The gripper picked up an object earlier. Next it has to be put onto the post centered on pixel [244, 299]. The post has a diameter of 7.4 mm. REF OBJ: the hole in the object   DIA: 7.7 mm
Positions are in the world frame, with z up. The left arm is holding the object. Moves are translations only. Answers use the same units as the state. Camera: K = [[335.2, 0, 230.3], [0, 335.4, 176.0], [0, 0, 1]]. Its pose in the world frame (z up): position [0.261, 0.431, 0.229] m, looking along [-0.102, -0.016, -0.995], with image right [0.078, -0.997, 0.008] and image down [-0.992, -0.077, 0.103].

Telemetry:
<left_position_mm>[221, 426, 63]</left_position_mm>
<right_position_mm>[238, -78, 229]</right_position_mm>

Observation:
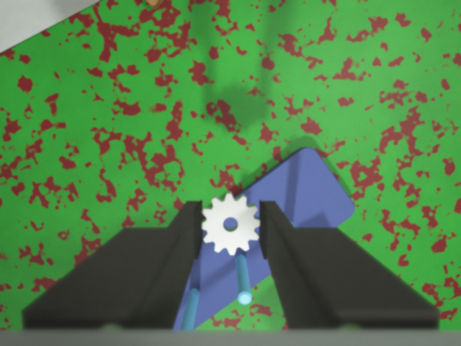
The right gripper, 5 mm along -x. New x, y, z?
[233, -78, 229]
